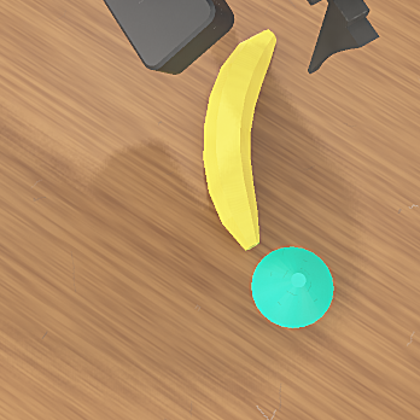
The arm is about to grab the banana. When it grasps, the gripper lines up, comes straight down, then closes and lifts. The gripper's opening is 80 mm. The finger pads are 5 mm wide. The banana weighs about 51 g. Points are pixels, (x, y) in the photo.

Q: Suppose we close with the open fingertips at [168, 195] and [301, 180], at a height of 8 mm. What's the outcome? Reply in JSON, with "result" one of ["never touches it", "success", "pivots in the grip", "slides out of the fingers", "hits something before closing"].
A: {"result": "success"}
